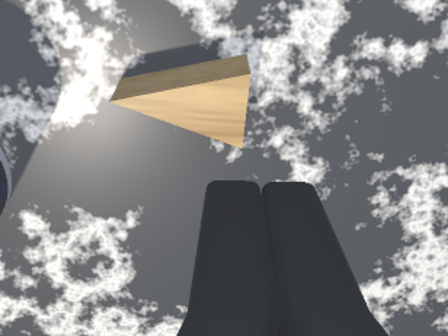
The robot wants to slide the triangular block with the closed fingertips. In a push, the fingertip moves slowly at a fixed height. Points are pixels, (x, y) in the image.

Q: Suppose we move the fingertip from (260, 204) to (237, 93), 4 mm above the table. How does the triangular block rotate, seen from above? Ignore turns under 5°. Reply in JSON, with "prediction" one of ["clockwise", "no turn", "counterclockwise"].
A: {"prediction": "counterclockwise"}
